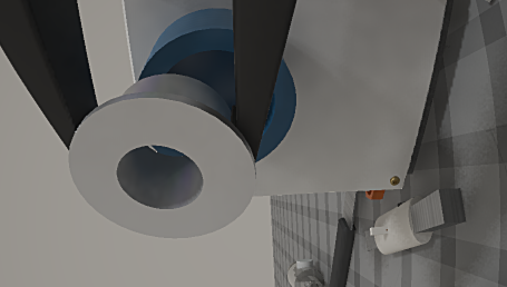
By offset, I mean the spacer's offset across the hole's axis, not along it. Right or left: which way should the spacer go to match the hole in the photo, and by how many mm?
Right, 9.9 mm
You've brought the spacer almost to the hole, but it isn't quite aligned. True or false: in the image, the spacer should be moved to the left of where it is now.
False
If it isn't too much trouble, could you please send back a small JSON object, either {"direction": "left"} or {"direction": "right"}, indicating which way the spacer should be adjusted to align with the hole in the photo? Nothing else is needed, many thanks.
{"direction": "right"}
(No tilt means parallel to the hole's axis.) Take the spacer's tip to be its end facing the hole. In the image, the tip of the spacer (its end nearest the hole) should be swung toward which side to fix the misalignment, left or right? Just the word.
left
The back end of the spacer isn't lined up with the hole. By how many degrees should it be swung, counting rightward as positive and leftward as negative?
+4°
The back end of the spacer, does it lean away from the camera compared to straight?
Yes
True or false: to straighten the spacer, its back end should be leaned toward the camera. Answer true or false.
true
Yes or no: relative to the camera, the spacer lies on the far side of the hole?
Yes
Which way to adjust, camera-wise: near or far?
Near.
